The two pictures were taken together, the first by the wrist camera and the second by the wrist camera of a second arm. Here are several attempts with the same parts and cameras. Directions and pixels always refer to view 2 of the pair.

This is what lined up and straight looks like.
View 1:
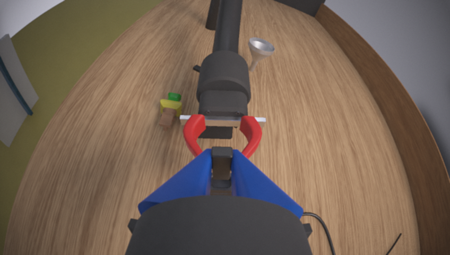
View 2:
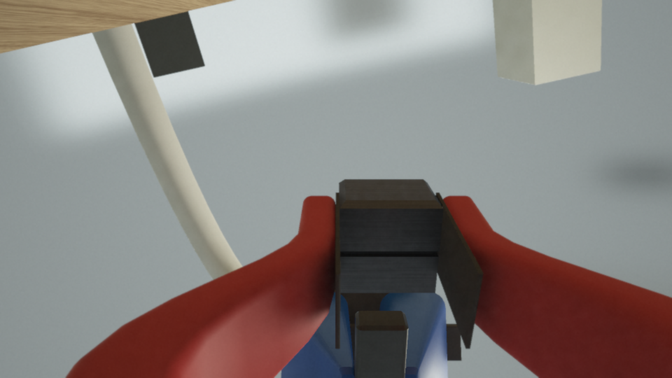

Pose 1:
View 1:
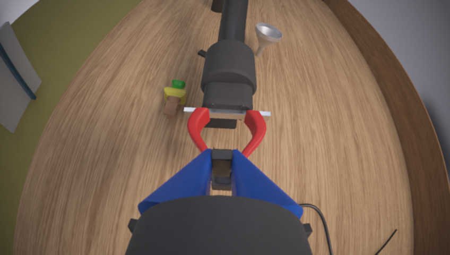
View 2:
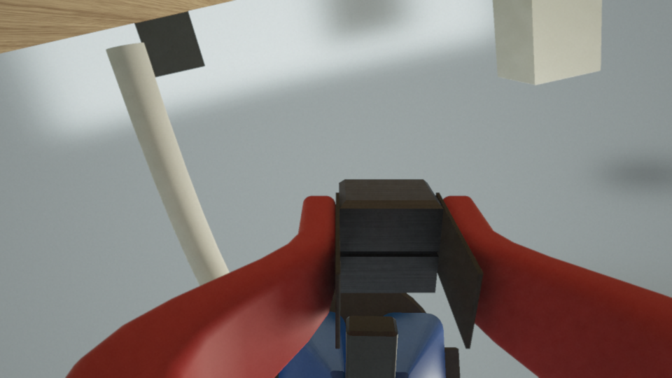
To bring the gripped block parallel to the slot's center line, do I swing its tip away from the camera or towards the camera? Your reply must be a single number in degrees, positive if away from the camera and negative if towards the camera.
0.0

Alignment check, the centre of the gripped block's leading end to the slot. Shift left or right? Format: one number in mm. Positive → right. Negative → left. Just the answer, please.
2.7
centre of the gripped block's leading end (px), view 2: (371, 323)
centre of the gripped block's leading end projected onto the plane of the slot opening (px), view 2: (373, 273)
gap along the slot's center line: 16.1 mm

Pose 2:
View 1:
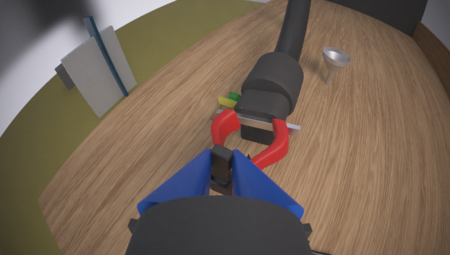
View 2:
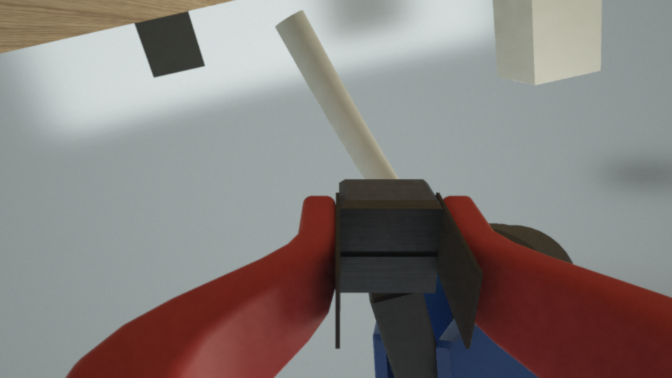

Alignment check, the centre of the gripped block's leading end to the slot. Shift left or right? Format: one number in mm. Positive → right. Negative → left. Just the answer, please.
-2.8
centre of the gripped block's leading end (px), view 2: (393, 286)
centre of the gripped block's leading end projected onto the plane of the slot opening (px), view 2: (394, 272)
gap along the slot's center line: 4.3 mm

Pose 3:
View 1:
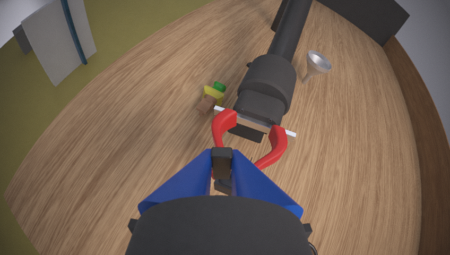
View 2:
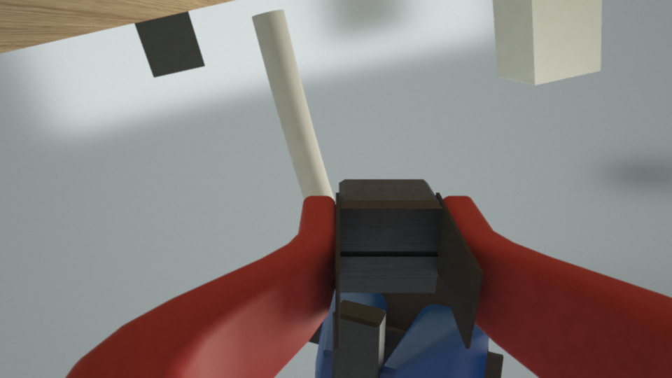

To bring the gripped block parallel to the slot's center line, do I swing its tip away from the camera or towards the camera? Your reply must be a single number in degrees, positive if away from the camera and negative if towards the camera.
0.0

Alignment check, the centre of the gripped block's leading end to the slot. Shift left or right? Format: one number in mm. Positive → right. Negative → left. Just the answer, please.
6.3
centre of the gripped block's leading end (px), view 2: (359, 310)
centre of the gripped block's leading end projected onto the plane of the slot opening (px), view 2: (360, 266)
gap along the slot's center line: 14.3 mm

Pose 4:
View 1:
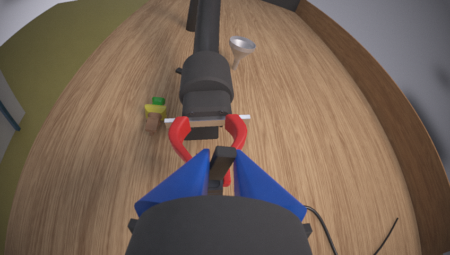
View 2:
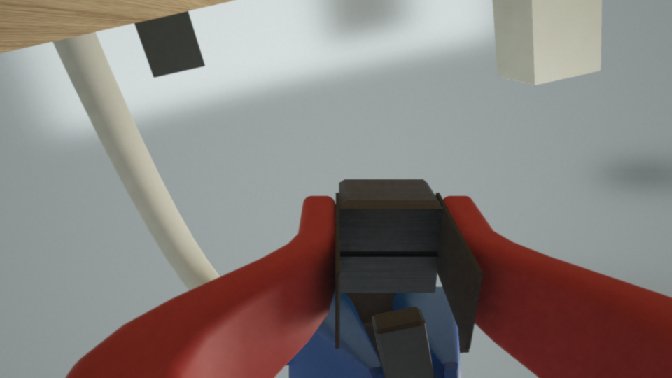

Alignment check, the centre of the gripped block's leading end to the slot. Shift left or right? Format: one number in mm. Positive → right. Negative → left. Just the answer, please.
-4.4
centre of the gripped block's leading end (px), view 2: (397, 317)
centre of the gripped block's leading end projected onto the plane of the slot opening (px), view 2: (400, 272)
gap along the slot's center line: 14.6 mm
